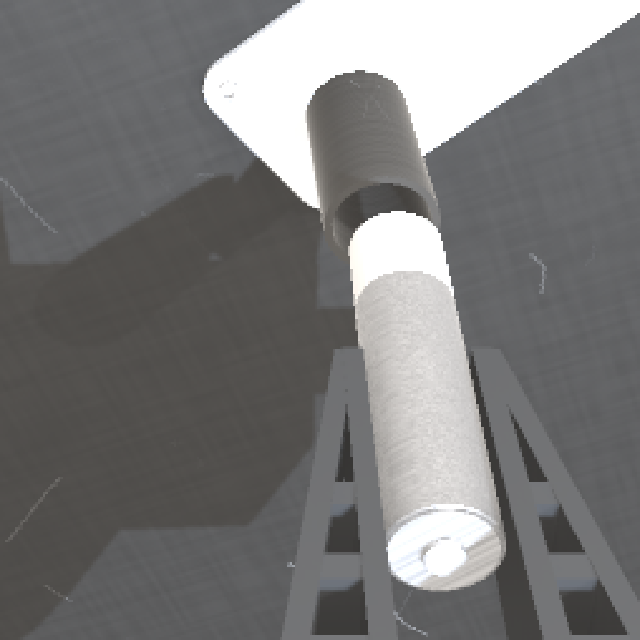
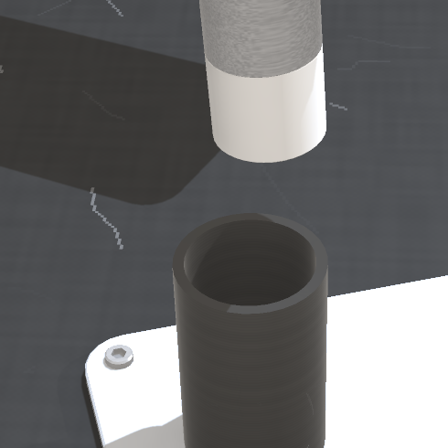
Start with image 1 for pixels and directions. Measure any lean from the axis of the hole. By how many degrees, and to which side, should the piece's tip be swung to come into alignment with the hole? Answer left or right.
3 degrees, left

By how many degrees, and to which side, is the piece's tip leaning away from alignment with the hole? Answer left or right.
3 degrees, right

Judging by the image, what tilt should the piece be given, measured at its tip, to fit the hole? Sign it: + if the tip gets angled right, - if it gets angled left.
-3°

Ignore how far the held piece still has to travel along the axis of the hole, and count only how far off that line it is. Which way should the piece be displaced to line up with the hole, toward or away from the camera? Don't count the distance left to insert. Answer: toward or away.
away

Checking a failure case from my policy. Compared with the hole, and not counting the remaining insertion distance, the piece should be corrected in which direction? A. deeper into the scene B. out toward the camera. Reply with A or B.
A
